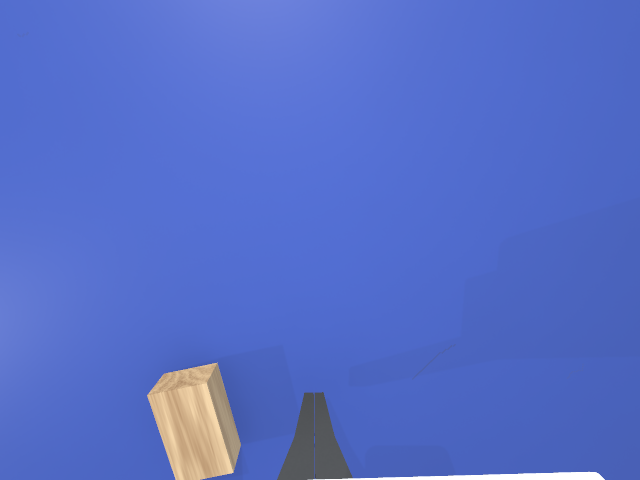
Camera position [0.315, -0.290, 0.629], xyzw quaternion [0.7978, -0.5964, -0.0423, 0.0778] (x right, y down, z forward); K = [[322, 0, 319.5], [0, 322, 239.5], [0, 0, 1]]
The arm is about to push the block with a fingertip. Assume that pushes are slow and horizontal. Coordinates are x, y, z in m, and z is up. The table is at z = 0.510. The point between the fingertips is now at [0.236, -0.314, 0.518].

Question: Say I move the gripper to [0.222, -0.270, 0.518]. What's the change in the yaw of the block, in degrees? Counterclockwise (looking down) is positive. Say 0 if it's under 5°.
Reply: 27
